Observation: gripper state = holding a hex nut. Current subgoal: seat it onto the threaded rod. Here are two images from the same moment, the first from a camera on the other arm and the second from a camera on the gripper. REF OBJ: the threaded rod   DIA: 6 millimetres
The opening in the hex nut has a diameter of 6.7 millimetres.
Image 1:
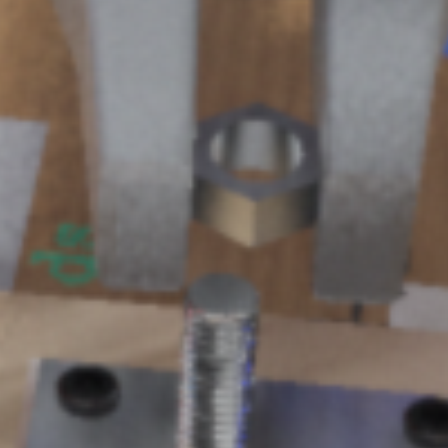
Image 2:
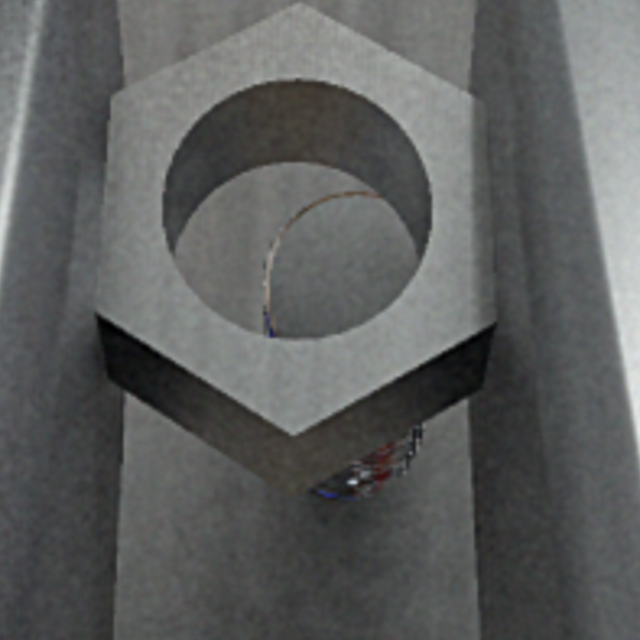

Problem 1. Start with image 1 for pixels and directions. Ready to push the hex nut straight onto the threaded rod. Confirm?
No. Tilt the hex nut's tail end 7° further from the camera, pivoting on its leading end. Shift the hex nut 1.8 mm to the left and 2.0 mm nearer to the camera. Then push it straight on.
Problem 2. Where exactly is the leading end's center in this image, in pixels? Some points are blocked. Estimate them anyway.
(253, 198)
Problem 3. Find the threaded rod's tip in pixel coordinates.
(222, 294)
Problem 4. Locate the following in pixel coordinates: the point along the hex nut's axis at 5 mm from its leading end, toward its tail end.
(256, 151)
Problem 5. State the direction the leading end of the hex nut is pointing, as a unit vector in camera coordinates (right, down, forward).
[0.06, 0.75, 0.66]
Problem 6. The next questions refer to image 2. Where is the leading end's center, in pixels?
(295, 282)
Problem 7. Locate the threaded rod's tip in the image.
(358, 285)
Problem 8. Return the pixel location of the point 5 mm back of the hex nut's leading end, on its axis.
(297, 205)
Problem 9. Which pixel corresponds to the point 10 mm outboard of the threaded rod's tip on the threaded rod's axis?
(368, 190)
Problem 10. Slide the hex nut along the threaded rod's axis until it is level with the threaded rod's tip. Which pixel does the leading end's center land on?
(295, 350)
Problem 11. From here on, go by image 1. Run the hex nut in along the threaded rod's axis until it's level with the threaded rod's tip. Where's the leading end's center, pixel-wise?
(247, 280)
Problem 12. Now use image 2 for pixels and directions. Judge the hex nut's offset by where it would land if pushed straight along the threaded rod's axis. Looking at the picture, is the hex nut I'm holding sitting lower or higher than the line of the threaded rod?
lower
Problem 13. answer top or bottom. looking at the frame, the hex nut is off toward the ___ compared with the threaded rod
bottom
